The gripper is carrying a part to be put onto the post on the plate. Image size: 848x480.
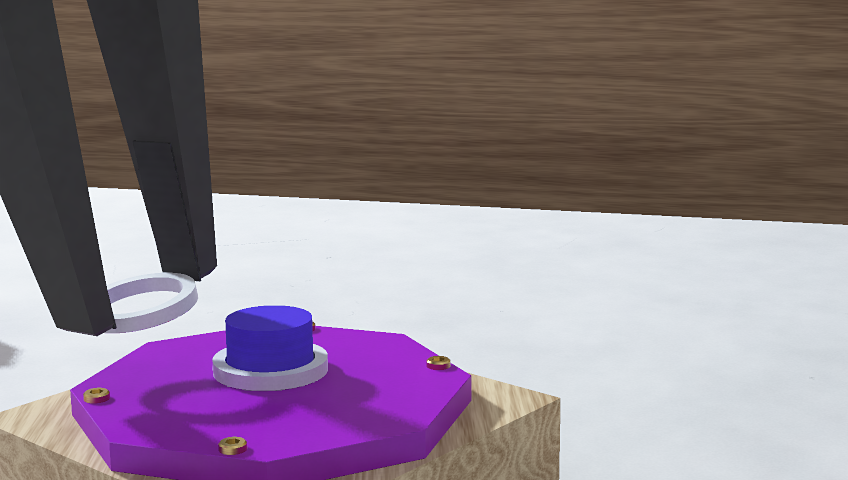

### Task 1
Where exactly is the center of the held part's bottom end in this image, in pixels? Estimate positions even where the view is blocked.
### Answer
[140, 309]
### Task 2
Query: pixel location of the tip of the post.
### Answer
[268, 317]
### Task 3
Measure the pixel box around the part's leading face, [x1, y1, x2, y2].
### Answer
[83, 286, 198, 333]
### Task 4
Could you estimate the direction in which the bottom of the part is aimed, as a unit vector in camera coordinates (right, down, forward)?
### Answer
[0.15, 0.93, 0.34]
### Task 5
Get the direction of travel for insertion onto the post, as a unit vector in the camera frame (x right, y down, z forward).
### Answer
[0.01, 0.97, 0.24]
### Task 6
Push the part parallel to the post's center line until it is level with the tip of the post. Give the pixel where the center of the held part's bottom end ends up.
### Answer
[141, 319]
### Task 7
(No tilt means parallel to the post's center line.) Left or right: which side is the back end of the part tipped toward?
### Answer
Left
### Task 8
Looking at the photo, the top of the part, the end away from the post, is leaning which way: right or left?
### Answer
left
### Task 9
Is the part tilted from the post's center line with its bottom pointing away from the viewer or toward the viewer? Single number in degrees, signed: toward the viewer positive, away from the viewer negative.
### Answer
-4
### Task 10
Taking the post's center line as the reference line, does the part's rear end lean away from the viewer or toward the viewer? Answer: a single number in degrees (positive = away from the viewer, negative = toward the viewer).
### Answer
-4
